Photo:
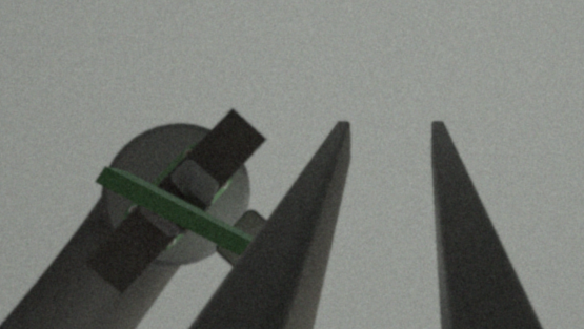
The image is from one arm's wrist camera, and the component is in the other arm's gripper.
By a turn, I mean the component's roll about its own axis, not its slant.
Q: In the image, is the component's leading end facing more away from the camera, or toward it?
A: Toward
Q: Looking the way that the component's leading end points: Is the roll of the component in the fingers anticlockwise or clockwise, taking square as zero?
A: Clockwise
